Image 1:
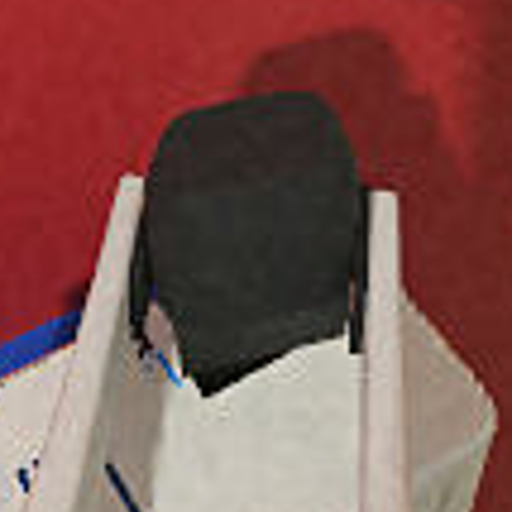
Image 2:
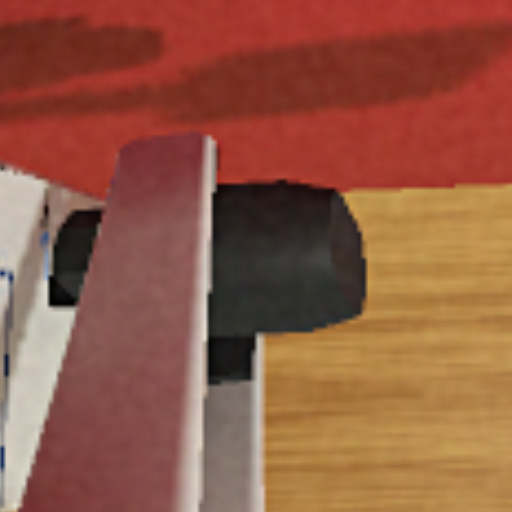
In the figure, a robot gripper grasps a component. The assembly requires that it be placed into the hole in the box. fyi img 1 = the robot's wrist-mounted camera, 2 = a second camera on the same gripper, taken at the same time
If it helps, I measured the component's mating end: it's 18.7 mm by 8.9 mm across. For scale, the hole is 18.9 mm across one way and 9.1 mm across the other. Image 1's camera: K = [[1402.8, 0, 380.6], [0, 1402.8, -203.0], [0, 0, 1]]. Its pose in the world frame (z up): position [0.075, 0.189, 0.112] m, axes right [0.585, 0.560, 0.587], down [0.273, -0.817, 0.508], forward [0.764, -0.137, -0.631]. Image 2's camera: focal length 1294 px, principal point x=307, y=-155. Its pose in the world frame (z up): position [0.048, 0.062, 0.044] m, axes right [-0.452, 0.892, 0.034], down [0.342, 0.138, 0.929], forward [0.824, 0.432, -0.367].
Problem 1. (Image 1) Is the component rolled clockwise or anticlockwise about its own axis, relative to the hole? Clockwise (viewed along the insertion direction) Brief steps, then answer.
Across its tip, its midline runs from x=175, y=343 to x=337, y=303
Matched to the hole, that would run from x=184, y=366 to x=325, y=281
So it's rolled about 19° clockwise
Answer: clockwise

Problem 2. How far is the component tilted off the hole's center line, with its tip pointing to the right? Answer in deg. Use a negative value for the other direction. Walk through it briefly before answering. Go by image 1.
Tip at x=257, y=322
30 mm back along its center line: x=251, y=152
If it were straight, that would be at x=278, y=139
The difference has a component of 25.9 px to the left
At about 9.97 px/mm, that's 25.9 / 9.97 = 2.6 mm
Its back end leans asin(2.6 / 30) = 5° that way, so its tip points to the right
Answer: 5

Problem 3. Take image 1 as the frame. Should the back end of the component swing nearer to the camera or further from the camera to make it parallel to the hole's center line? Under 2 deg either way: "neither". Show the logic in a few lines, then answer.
Tip at x=257, y=322
30 mm back along its center line: x=251, y=152
If it were straight, that would be at x=278, y=139
The difference has a component of 14.6 px nearer to the camera
At about 7.62 px/mm, that's 14.6 / 7.62 = 1.9 mm
Its back end leans asin(1.9 / 30) = 4° that way, so its tip points further from the camera
Answer: further
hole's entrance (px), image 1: x=257, y=328
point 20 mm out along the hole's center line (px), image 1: x=270, y=211
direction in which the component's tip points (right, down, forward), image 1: [-0.03, 0.80, 0.61]
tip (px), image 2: x=85, y=268
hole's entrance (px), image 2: x=76, y=268
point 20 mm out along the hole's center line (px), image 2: x=241, y=261
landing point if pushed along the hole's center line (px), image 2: x=76, y=269
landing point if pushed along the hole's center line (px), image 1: x=256, y=329
